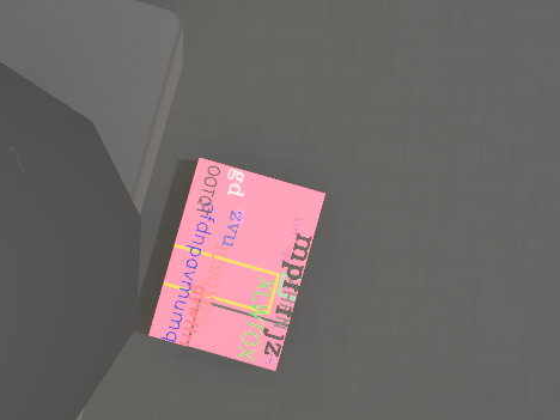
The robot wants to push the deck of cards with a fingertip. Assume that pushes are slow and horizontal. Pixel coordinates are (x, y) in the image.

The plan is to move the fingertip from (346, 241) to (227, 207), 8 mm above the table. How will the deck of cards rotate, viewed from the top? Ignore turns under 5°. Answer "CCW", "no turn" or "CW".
CCW
